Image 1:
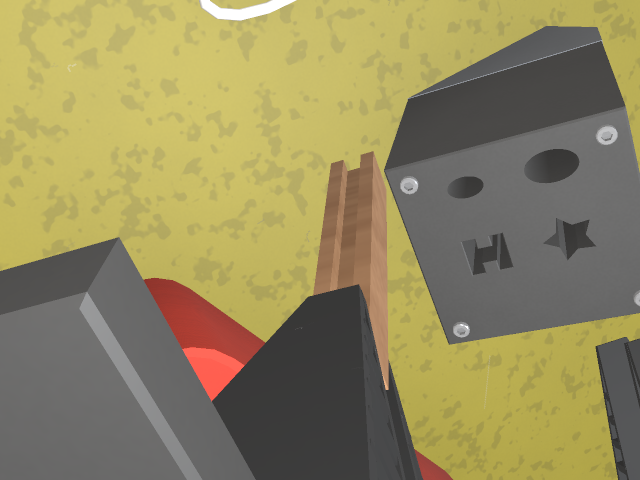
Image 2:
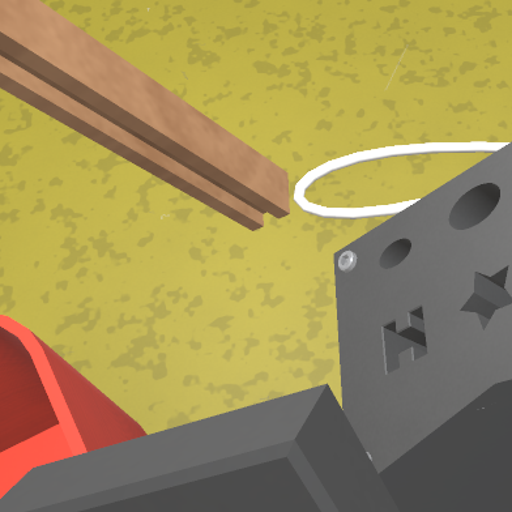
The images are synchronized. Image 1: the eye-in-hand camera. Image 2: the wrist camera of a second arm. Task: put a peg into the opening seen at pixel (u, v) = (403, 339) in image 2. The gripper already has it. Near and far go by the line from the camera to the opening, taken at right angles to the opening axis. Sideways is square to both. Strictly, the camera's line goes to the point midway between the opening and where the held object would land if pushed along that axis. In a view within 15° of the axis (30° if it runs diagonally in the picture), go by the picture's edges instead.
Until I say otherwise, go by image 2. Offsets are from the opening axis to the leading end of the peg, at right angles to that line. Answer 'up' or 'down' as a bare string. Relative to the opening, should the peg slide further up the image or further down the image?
down
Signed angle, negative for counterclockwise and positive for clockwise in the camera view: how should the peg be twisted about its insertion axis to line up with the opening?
-2.4°
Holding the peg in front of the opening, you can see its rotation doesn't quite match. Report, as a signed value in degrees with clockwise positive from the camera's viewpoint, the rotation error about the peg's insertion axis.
+2.4 degrees
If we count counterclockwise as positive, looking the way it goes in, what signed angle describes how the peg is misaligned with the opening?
-2.4°
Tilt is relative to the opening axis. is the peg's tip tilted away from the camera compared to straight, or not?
yes
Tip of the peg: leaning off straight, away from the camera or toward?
Away
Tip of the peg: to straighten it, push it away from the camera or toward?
Toward
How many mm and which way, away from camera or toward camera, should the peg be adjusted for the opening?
41.9 mm toward the camera.
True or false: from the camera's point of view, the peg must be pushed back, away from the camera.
False
